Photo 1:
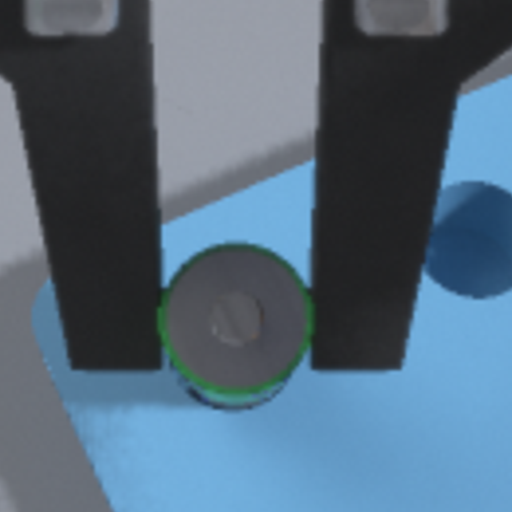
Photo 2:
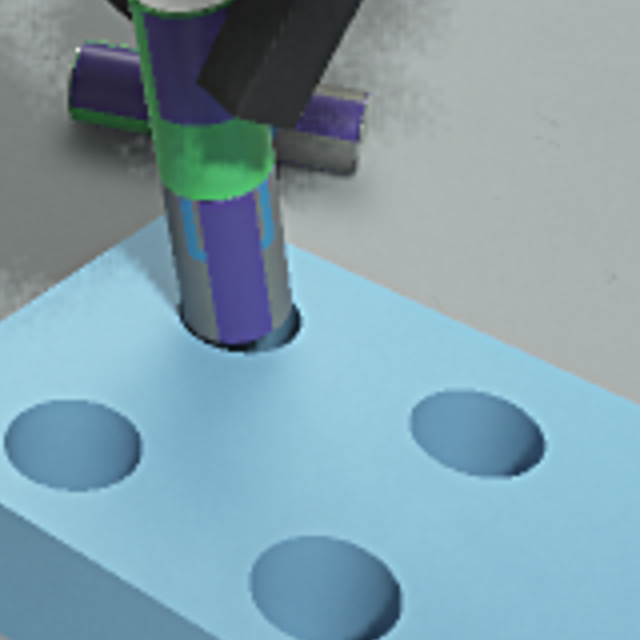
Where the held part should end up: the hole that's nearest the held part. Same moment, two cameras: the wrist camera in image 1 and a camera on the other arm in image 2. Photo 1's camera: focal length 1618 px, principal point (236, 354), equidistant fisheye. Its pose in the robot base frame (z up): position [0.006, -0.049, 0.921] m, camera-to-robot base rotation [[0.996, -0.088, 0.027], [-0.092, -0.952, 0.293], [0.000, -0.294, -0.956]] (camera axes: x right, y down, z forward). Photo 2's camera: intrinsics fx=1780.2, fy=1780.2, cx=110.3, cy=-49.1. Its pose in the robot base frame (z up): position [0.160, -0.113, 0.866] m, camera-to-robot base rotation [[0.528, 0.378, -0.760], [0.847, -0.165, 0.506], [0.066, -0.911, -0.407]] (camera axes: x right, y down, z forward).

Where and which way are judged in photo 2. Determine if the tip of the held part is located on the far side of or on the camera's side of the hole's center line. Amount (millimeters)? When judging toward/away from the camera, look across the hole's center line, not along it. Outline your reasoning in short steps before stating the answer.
Photo 2: tip at (237, 306), hole at (240, 314)
Photo 1: tip at (234, 350), hole at (232, 348)
Let g be the gap along the axis, d the offset away from photo 2's camera, and s the offset to the right in photo 2
s ≈ -0.4 mm
In photo 2 it looks 1.0 mm out along the axis: 0.82 g + 0.58 d = 1.0
In photo 1 it looks 0.3 mm across the axis (right is positive): -0.82 d + 0.57 s = 0.3
Solving: g = 1.7 mm, d = -0.6 mm
Final answer: 0.6 mm to the camera's side
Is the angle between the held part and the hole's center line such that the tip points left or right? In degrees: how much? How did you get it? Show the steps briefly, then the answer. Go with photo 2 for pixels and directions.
Tip at (237, 306)
30 mm back along its center line: (209, 120)
If it were straight, that would be at (260, 103)
The difference has a component of 48.6 px left
At about 8.23 px/mm, that's 48.6 / 8.23 = 5.9 mm
Its top leans asin(5.9 / 30) = 11° that way, so its tip points right
Final answer: 11° right
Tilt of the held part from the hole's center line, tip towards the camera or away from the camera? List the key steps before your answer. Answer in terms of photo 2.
If it were straight, the held part would be seen about 55° from end-on
It's seen about 48° from end-on
Its top leans 55 - 48 = 7° towards the camera, so its tip points away from the camera
Final answer: Away
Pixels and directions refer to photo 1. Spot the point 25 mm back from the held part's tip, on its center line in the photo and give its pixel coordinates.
(235, 336)
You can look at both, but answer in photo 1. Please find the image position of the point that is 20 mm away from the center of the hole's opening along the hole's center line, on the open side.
(232, 295)
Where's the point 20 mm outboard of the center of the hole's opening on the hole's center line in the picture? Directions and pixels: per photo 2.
(255, 183)
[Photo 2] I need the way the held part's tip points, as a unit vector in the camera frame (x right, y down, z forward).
[0.15, 0.85, 0.50]
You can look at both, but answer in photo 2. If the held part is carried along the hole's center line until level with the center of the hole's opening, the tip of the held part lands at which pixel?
(236, 317)
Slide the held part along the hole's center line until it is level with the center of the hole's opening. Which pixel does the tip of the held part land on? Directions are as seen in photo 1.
(234, 354)
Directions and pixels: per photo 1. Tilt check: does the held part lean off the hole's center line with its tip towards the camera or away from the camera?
Away
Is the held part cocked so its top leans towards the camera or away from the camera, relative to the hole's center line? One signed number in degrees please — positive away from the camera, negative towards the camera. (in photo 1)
-14
